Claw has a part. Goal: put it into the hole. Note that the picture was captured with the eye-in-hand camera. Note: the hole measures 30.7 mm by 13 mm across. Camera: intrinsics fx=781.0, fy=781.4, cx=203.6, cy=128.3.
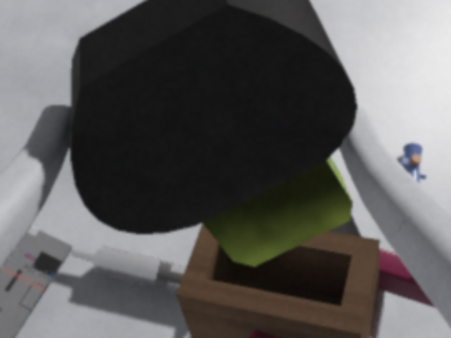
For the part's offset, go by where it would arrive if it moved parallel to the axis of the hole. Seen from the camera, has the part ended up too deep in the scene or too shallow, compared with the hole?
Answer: Too shallow

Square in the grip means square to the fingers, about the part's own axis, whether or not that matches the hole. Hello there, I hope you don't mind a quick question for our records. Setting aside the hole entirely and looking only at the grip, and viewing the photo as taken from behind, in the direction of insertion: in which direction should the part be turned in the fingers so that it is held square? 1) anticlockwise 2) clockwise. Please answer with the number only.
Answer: 2

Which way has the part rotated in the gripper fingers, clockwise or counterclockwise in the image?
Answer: Counterclockwise

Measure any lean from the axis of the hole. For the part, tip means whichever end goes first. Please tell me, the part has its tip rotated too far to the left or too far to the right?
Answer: Too far to the right.

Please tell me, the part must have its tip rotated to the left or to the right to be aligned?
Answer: To the left.

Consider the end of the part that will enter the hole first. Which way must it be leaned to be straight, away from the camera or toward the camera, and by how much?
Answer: Away from the camera, 8°

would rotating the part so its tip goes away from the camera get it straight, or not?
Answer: yes

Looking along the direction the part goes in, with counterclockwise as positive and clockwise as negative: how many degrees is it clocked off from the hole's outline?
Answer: 29°

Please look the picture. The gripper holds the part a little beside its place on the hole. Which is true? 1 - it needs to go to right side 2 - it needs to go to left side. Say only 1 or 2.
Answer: 2
